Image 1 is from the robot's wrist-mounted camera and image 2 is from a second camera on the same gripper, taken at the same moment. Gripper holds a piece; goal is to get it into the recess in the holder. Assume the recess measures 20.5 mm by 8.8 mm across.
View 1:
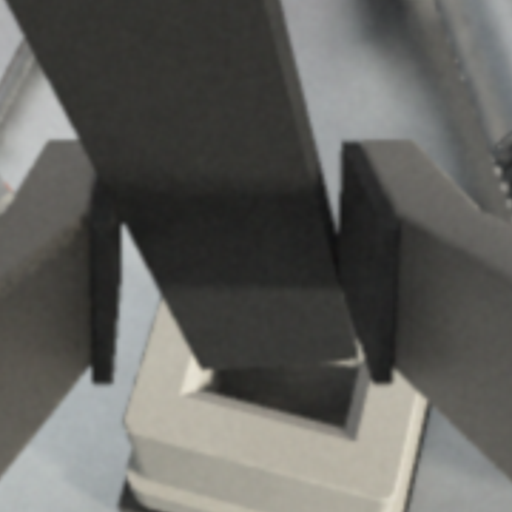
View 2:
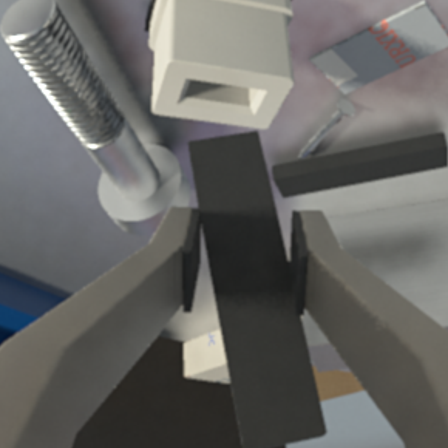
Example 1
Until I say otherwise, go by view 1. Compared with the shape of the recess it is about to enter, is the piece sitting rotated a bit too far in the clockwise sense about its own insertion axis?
No
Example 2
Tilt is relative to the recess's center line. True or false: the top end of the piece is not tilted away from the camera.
False
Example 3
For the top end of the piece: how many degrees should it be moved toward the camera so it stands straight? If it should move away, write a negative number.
+4°
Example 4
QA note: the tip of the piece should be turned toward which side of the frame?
Left
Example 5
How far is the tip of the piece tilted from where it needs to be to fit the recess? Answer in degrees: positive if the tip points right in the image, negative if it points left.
+8°
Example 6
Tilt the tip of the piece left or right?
Left
